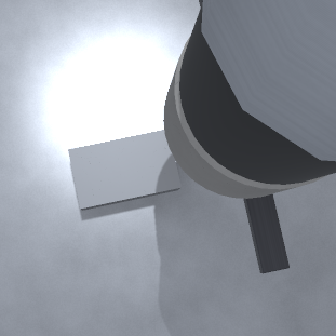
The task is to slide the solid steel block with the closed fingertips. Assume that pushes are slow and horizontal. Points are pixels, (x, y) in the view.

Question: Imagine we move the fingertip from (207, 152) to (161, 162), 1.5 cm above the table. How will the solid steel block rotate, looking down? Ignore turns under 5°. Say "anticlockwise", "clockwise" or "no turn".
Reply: no turn

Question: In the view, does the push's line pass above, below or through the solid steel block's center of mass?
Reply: Through it

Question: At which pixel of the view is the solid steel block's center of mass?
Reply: (124, 170)

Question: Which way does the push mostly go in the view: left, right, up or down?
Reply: left
